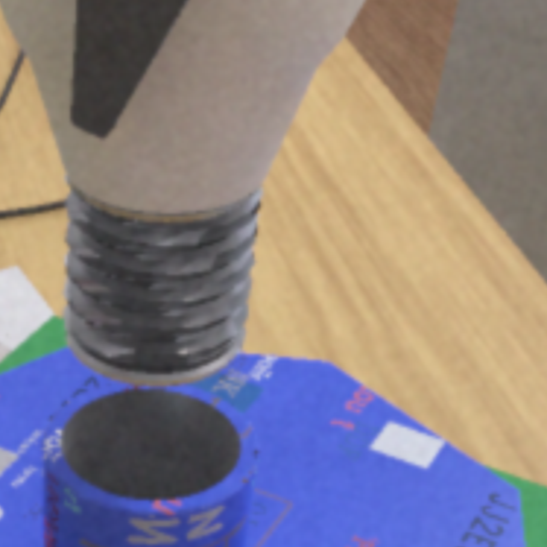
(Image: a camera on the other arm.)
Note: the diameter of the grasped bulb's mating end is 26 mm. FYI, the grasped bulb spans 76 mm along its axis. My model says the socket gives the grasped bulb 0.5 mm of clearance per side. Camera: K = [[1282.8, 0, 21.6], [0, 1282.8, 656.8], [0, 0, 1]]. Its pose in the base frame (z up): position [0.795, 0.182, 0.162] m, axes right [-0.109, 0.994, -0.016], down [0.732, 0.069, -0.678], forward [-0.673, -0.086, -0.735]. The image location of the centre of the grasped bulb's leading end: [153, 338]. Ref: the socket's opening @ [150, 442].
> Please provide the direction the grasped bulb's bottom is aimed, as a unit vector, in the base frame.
[0.00, 0.00, -1.00]
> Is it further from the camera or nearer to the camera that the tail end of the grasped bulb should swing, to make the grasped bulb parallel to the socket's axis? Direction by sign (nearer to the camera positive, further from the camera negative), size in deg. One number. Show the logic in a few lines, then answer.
Bottom at [153, 338]
30 mm back along its center line: [167, 131]
If it were straight, that would be at [167, 131]
The difference has a component of 0.0 px nearer to the camera
At about 3.66 px/mm, that's 0.0 / 3.66 = 0.0 mm
Its tail end leans asin(0.0 / 30) = 0° that way
Answer: 0
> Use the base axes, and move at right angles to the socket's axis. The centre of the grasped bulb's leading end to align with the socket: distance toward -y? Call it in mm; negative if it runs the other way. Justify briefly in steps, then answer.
Move to the right ≈ 0.6 mm, along [0.00, 1.00, 0.00]
Move further from the camera ≈ -2.7 mm, along [-1.00, 0.00, 0.00]
y: 0.6 × 1.0 + -2.7 × 0.0 = 0.6 mm
Answer: -0.6
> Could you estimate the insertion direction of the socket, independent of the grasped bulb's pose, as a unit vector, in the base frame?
[0.00, 0.00, -1.00]
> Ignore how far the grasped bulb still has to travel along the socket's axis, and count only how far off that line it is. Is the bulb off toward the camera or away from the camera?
away from the camera
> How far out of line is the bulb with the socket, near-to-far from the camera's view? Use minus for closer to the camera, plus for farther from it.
+2.7 mm
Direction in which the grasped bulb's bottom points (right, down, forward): [0.02, 0.68, 0.73]
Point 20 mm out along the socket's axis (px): [158, 326]
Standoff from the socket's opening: 16.3 mm
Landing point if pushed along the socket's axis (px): [147, 430]
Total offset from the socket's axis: 2.8 mm
